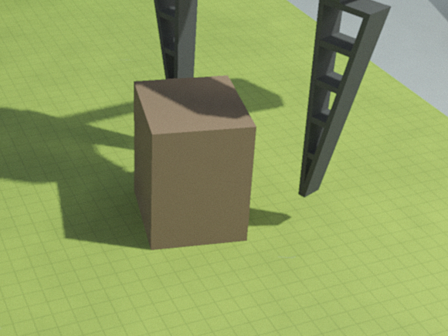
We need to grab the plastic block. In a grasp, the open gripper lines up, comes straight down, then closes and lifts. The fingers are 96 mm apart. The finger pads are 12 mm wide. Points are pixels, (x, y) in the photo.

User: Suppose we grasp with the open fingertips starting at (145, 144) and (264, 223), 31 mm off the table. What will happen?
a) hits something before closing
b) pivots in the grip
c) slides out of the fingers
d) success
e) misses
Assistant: a
